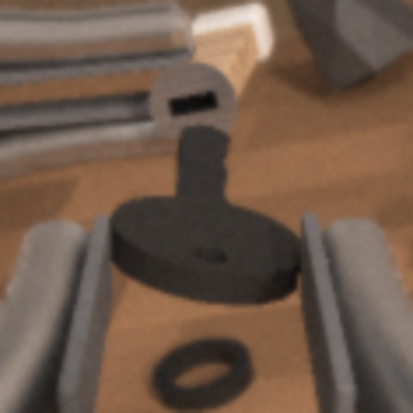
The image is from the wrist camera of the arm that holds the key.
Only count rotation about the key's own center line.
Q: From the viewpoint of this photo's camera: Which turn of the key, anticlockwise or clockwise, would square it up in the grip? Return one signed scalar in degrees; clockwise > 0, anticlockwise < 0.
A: -11
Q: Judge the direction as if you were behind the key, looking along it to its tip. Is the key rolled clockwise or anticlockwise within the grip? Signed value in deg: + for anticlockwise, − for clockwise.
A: -11
